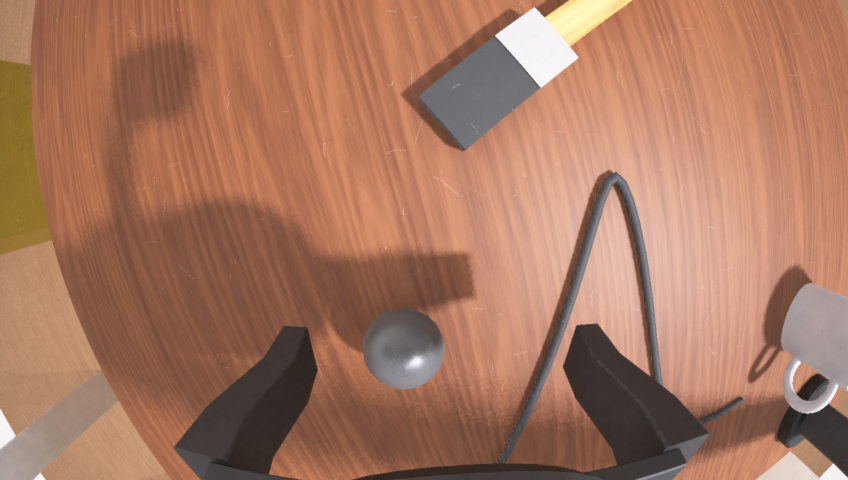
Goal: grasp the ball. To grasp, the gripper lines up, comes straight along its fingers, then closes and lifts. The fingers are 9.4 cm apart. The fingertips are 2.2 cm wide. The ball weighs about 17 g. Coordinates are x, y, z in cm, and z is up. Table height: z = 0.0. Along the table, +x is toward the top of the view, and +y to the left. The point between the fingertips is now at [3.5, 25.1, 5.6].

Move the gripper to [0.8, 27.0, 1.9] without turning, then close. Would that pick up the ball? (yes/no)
yes
